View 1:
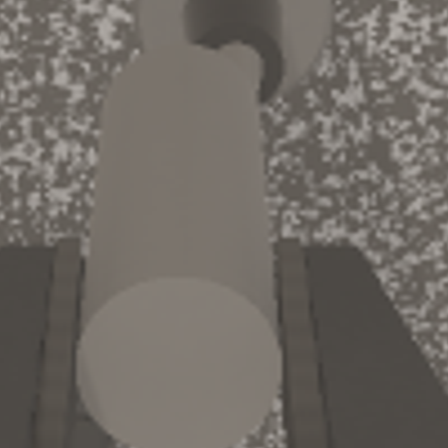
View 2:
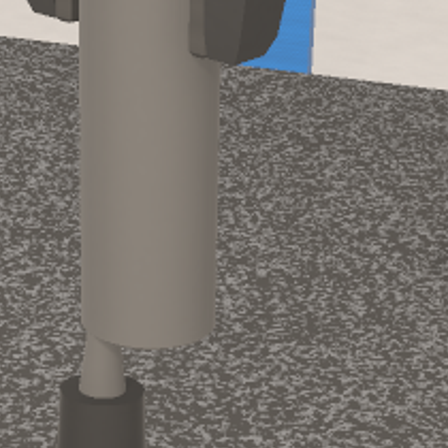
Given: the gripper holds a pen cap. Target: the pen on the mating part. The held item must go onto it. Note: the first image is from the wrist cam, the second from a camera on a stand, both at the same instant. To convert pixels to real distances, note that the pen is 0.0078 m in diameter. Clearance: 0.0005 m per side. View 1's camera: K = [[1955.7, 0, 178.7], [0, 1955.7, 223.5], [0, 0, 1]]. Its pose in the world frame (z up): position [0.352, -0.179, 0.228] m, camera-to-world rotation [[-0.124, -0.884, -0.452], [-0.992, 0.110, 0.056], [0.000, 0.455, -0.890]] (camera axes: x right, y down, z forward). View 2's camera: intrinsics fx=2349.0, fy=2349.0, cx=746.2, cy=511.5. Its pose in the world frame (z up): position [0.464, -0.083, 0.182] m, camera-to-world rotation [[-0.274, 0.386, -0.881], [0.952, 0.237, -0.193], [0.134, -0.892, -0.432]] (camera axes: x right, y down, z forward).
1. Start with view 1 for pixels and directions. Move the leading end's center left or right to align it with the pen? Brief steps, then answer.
Leading end at (180, 116), pen at (238, 104)
Gap along the axis ≈ 0.3 mm
Pushed straight on, it lands at (180, 114)
Its miss has a component of 58.0 px left
Scale that way ≈ 14.48 px/mm
Offset = 58.0 / 14.48 = 4.0 mm
Final answer: Right

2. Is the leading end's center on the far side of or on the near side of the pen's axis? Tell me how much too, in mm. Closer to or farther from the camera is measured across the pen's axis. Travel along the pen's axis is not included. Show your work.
View 1: leading end at (180, 116), pen at (238, 104)
View 2: leading end at (148, 324), pen at (103, 318)
Let g be the gap along the axis, d the offset away from view 1's camera, and s the offset to the right in view 1
s ≈ -4.0 mm
In view 1 it looks 0.5 mm out along the axis: 0.4 g + 0.92 d + 0.03 s = 0.5
In view 2 it looks -0.4 mm out along the axis: 0.92 g + 0.31 d + 0.21 s = -0.4
Solving: g = 0.3 mm, d = 0.5 mm
Final answer: Far side, 0.5 mm

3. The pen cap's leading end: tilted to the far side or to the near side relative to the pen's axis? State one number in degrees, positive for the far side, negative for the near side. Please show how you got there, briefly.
Leading end at (180, 116)
30 mm back along its center line: (179, 319)
If it were straight, that would be at (181, 336)
The difference has a component of 16.7 px to the near side
At about 15.69 px/mm, that's 16.7 / 15.69 = 1.1 mm
Its back end leans asin(1.1 / 30) = 2° that way, so its leading end points to the far side
Final answer: 2

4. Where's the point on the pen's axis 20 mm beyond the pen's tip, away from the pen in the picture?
(247, 237)

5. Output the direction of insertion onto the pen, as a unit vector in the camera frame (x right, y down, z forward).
[0.00, -0.46, 0.89]

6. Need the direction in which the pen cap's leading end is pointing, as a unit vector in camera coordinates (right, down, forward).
[0.00, -0.42, 0.91]

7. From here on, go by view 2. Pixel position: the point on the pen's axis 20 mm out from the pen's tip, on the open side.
(107, 87)

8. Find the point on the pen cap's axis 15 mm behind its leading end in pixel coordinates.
(149, 154)

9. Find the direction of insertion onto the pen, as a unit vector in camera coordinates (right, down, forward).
[-0.13, 0.89, 0.43]

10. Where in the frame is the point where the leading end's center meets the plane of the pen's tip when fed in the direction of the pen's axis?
(148, 328)

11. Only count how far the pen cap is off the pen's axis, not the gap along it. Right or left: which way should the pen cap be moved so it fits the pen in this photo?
left
